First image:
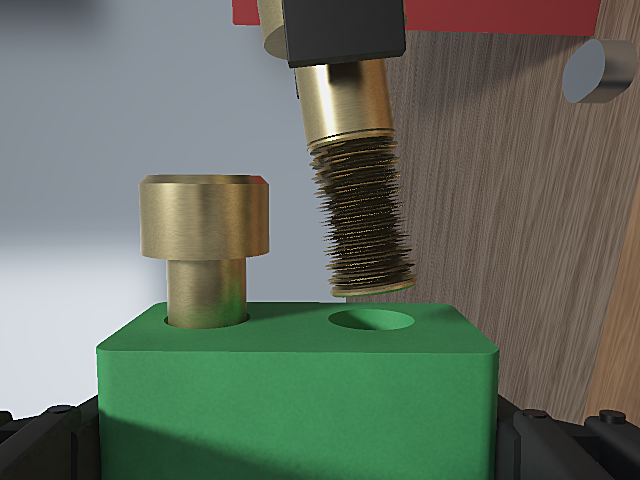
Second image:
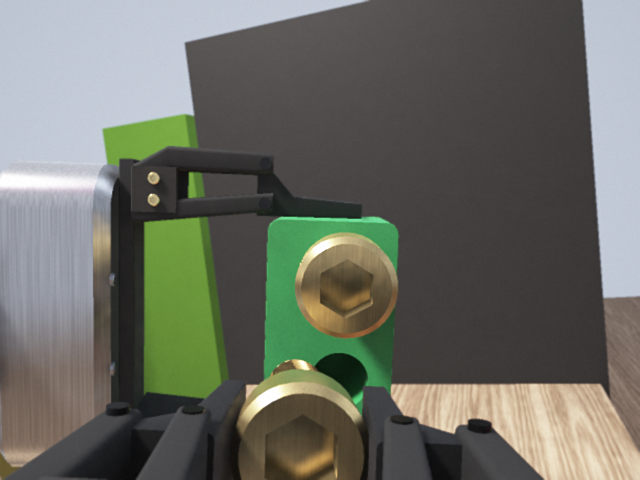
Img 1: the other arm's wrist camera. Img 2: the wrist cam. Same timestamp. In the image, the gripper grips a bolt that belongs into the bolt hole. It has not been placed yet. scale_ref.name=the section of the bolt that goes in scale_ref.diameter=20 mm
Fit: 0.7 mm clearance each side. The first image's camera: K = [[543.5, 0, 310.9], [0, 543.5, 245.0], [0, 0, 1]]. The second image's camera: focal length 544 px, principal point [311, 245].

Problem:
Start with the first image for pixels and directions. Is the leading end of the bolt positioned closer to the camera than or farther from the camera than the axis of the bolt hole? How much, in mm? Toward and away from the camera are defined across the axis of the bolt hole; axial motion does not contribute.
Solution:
Closer, 15.6 mm
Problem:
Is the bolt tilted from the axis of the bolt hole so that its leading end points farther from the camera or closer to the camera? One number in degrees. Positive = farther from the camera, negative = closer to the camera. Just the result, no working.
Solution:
-3.6
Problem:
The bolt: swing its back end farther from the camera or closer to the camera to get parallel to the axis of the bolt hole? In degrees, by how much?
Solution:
Closer, 3.6°
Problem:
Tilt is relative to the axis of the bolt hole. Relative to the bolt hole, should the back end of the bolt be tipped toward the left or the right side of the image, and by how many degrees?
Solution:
Toward the right side, 9.4 degrees
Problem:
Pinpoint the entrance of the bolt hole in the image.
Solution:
[370, 318]
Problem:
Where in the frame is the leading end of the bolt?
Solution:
[373, 289]
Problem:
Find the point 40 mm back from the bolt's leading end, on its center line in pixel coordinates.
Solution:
[346, 107]
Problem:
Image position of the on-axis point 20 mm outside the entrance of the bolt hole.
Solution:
[372, 238]
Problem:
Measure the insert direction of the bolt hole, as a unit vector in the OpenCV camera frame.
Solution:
[0.00, 0.99, 0.11]
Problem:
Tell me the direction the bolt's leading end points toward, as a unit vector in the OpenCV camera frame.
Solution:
[0.15, 0.99, 0.03]
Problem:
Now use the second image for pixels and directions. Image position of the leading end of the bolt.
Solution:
[295, 386]
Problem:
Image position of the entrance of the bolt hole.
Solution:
[339, 380]
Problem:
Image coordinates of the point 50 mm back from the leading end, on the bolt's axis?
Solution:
[298, 426]
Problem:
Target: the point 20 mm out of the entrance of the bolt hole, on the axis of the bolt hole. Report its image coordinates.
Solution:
[340, 401]
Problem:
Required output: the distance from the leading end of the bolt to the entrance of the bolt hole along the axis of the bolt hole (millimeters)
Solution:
10.4 mm
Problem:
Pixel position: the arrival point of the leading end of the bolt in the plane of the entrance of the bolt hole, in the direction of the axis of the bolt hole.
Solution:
[297, 376]
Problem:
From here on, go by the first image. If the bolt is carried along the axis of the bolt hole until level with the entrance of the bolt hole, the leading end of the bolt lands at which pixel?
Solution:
[373, 336]
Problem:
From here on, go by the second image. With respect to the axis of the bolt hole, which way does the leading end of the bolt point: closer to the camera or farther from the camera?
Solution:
Farther
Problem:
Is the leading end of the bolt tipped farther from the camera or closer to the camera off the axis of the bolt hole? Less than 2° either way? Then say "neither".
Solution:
Farther
